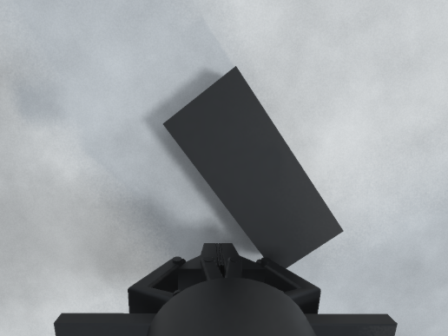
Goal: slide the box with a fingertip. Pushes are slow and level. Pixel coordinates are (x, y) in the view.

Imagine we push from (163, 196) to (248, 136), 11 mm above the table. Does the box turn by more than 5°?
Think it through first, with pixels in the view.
In the view, it goes mostly right.
The center of mass is at (253, 176).
The push's line passes above the center of mass.
Pushing right, above the center of mass, turns it clockwise.
Answer: Yes.
